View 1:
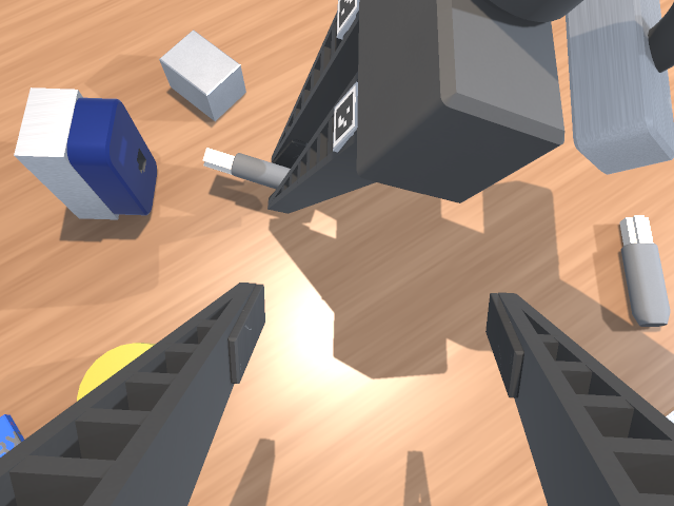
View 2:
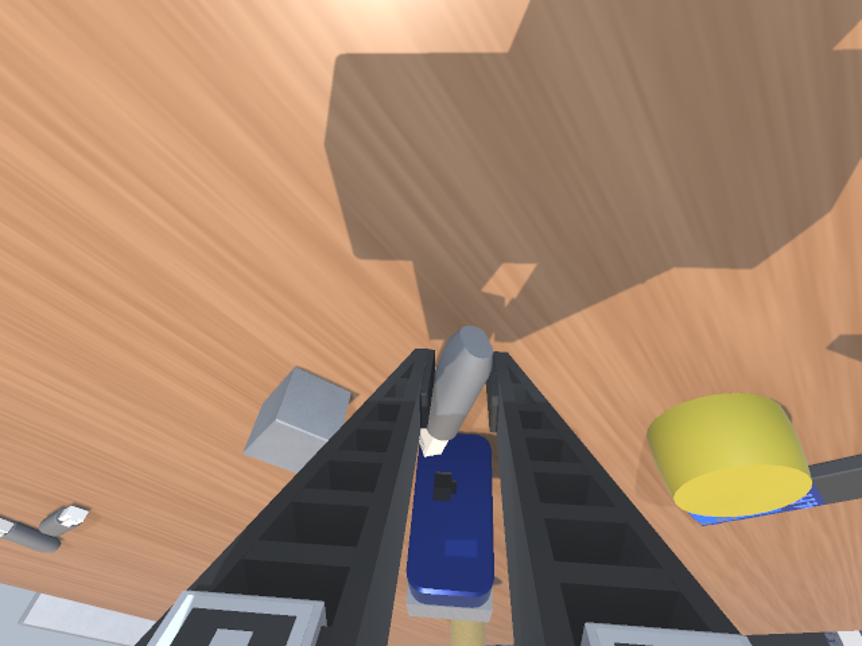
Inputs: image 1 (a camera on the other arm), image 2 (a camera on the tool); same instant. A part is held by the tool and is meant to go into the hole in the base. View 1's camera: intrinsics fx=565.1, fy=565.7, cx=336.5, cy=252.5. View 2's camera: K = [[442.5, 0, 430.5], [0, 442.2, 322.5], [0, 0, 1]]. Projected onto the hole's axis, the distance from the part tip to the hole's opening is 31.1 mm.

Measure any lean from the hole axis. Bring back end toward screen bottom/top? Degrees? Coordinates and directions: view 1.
Toward screen top, 15°
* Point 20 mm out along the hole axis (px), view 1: (182, 161)
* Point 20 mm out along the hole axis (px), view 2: (442, 463)
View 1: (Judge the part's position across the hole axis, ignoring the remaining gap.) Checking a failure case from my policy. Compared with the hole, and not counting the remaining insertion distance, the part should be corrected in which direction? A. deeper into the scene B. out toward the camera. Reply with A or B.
B
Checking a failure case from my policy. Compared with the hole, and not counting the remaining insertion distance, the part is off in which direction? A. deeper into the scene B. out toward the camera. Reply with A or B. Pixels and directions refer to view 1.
A
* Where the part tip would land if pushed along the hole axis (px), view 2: (430, 479)
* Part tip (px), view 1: (207, 155)
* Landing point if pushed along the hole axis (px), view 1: (144, 153)
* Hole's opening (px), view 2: (442, 486)
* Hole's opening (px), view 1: (141, 160)
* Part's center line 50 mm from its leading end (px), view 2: (470, 354)
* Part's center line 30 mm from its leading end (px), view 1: (265, 173)
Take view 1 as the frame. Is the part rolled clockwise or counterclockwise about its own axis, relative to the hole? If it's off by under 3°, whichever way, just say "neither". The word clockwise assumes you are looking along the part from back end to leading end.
Counterclockwise
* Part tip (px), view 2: (427, 441)
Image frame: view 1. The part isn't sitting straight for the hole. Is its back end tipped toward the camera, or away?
Toward
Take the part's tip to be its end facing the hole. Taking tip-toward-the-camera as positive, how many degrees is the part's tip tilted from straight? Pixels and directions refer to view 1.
-6 degrees
